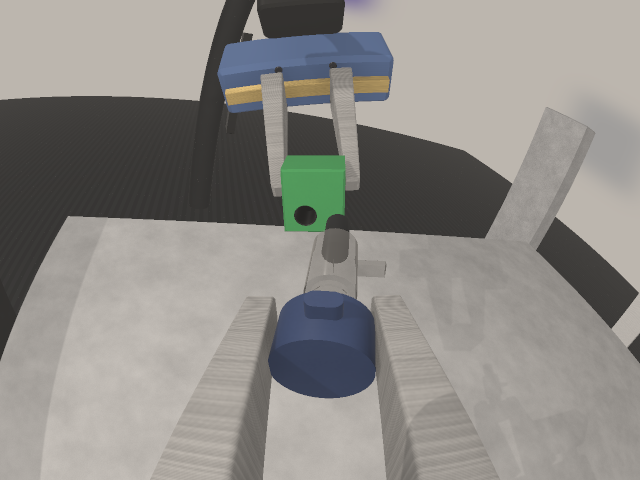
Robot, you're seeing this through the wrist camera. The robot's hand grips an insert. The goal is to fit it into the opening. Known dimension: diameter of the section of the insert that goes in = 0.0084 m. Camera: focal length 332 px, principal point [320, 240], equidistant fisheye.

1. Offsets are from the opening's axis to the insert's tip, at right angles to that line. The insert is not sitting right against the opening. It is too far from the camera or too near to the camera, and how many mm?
Too near to the camera, by 14 mm.

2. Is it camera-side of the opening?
Yes.

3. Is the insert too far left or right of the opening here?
right

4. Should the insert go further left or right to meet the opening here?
left

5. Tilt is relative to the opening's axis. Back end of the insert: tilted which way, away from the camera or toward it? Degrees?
Away from the camera, 3.2°

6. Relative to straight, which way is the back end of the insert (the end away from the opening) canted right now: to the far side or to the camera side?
Far side

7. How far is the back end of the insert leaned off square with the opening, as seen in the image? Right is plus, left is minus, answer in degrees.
-2.6°
